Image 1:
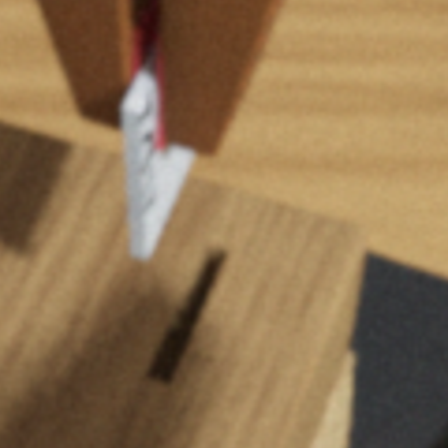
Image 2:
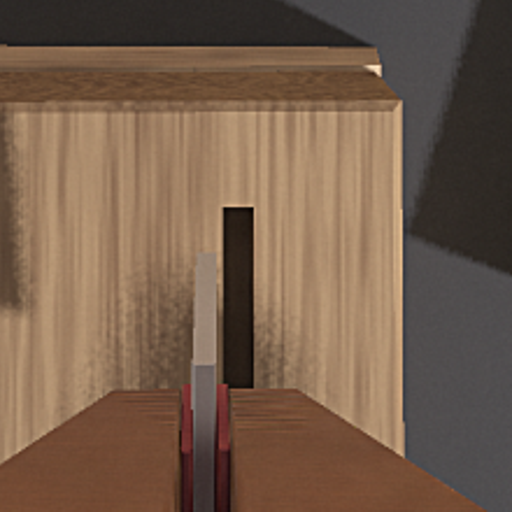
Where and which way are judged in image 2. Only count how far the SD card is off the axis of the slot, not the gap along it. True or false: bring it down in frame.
True
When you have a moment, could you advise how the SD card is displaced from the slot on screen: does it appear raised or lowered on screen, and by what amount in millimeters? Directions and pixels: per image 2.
Raised, 1.0 mm
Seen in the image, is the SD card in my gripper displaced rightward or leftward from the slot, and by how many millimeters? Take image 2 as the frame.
Leftward, 3.8 mm
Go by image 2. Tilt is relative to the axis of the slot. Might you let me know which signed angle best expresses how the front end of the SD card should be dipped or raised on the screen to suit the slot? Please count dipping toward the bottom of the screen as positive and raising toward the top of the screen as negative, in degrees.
+6°
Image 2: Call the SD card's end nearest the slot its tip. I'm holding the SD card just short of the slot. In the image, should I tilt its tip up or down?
Down
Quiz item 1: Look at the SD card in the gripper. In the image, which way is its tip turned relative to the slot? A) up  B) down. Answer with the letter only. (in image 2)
A
